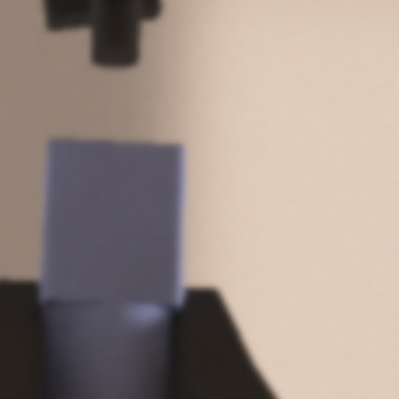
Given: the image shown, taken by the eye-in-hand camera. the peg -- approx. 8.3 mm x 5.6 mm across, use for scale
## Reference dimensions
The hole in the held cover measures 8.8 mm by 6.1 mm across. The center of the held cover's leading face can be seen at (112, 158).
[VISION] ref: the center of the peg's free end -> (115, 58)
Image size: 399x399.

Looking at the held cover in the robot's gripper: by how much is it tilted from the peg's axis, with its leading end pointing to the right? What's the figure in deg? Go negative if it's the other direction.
0.0
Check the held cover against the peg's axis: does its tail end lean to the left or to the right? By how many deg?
0.0°
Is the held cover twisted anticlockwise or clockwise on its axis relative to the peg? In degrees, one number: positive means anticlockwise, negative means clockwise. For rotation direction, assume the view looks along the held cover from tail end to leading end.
0.0
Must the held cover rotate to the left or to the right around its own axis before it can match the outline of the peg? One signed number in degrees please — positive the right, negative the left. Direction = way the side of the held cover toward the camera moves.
0.0
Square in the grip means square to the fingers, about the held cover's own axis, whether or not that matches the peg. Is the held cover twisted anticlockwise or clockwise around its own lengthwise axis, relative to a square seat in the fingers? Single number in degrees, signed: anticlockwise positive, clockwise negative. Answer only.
0.0
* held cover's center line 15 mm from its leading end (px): (108, 287)
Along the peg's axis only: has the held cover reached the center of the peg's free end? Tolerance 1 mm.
no
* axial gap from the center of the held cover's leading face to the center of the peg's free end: 12 mm
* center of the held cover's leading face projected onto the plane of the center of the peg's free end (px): (115, 58)
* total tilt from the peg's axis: 0.0°
